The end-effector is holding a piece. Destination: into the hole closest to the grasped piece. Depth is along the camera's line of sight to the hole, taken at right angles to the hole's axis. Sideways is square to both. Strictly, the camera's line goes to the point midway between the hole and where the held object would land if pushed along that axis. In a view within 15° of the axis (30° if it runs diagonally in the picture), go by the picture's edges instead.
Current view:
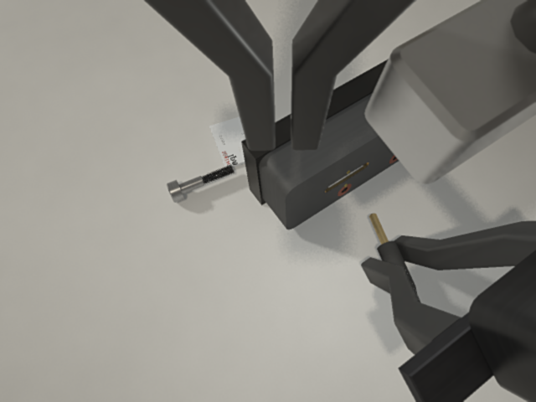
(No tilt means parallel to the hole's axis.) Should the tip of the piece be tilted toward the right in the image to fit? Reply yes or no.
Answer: no
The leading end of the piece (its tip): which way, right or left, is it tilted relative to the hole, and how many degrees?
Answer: Right, 16°
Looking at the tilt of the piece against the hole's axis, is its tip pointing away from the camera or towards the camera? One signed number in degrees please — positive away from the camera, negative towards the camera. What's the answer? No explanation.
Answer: 9
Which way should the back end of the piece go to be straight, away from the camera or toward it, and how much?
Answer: Away from the camera, 9 degrees.
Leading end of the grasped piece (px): (372, 214)
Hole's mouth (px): (344, 190)
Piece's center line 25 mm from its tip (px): (391, 258)
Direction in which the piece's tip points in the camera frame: [-0.27, -0.83, 0.49]
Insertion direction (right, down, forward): [-0.56, -0.72, 0.41]
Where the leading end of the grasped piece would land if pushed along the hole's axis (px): (348, 187)
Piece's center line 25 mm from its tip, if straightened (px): (406, 252)
